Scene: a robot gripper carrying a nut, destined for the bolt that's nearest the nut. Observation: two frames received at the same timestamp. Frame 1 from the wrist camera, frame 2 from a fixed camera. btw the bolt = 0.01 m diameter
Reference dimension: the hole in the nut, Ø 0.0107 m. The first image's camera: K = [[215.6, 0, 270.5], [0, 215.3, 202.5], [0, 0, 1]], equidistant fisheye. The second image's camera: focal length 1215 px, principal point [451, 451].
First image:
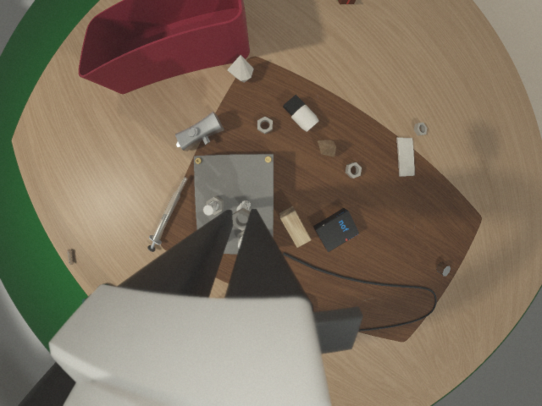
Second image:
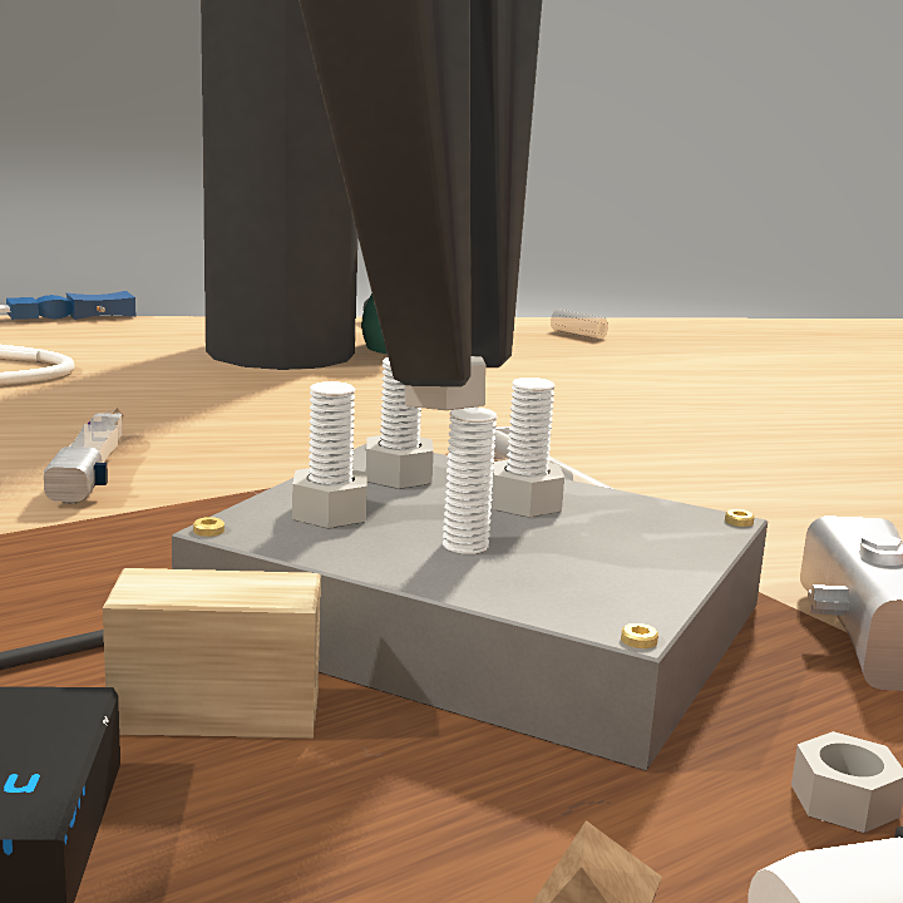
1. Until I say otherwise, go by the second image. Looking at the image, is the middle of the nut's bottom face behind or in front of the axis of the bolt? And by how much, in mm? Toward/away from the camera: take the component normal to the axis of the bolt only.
behind, 1.3 mm

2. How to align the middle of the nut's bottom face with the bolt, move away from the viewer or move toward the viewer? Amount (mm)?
toward, 1.3 mm

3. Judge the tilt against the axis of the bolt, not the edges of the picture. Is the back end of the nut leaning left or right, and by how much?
Left, 3°

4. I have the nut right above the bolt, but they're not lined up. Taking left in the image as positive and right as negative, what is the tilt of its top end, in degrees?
3°

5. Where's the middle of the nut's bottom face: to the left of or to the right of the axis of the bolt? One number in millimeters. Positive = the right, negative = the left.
-6.0

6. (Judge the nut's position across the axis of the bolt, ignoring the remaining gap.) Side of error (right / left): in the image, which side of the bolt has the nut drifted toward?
Left

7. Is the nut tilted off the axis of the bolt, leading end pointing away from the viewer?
no

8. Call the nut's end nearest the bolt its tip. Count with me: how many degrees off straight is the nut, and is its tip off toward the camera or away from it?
4 degrees, toward the camera.
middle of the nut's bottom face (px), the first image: [243, 217]
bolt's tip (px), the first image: [241, 210]
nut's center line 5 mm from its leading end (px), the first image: [242, 219]
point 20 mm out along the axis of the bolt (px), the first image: [238, 215]
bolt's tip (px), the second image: [473, 412]
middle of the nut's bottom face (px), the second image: [444, 402]
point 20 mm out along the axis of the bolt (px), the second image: [478, 316]
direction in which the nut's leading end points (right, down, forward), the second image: [-0.01, 0.97, 0.23]
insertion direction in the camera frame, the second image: [-0.05, 0.95, 0.30]
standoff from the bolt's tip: 1.6 mm
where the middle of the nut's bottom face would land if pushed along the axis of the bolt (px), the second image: [443, 409]
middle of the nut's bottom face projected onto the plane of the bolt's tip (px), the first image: [243, 217]
